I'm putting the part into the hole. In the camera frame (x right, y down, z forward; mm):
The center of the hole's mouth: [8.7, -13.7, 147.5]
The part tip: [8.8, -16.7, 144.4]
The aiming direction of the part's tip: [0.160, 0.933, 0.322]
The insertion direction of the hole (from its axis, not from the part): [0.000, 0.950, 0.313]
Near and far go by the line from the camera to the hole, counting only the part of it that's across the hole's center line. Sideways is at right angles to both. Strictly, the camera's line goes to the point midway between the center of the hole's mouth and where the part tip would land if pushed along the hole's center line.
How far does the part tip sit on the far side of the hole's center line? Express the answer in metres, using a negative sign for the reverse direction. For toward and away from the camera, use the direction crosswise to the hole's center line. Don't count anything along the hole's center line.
-0.0019

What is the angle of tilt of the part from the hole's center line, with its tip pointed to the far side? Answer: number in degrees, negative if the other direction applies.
1

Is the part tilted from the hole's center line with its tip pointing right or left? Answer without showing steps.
Right
